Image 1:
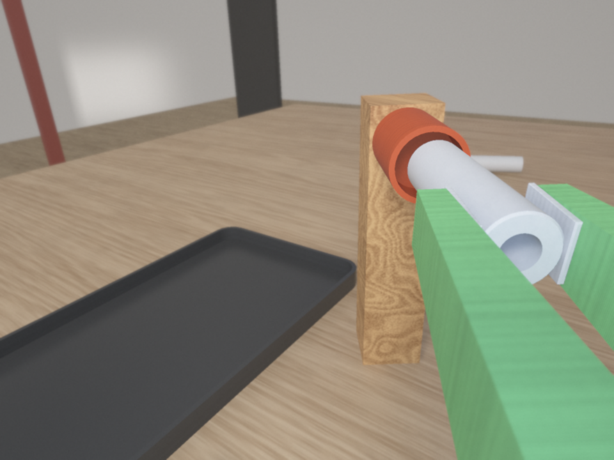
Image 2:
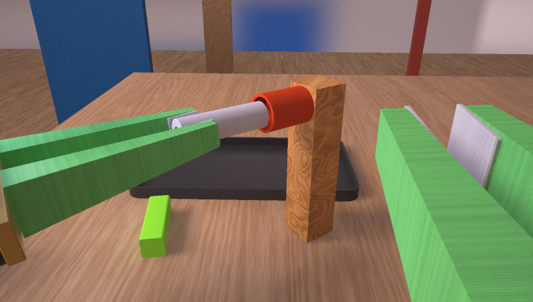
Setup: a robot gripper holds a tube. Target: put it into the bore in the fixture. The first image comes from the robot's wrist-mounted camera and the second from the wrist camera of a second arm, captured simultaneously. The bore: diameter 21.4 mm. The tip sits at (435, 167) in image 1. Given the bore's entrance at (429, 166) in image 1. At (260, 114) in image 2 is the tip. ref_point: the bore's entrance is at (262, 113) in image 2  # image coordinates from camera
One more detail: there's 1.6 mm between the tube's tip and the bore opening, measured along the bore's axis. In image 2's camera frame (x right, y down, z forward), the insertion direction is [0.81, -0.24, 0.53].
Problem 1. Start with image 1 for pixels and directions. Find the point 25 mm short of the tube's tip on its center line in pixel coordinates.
(464, 196)
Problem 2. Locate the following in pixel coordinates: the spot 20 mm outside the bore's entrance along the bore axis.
(450, 188)
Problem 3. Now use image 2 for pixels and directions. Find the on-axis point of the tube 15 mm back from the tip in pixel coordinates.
(240, 119)
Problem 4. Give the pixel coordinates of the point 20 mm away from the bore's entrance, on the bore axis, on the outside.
(234, 120)
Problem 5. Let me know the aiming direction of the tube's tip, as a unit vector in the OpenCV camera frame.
[0.81, -0.24, 0.53]
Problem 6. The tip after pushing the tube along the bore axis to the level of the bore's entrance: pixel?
(263, 113)
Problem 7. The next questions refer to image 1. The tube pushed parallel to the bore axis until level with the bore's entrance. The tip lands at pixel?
(433, 166)
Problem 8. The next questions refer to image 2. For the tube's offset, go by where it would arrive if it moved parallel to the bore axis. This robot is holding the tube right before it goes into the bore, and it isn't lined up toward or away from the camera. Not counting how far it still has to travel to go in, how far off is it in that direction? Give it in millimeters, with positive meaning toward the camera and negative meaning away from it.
+1.2 mm
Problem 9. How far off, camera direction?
1.2 mm too close to the camera.
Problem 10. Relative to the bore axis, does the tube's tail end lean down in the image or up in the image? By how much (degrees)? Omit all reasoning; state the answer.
0 degrees
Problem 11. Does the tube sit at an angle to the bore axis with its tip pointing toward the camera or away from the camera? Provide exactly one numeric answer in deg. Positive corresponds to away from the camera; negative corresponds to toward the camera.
0
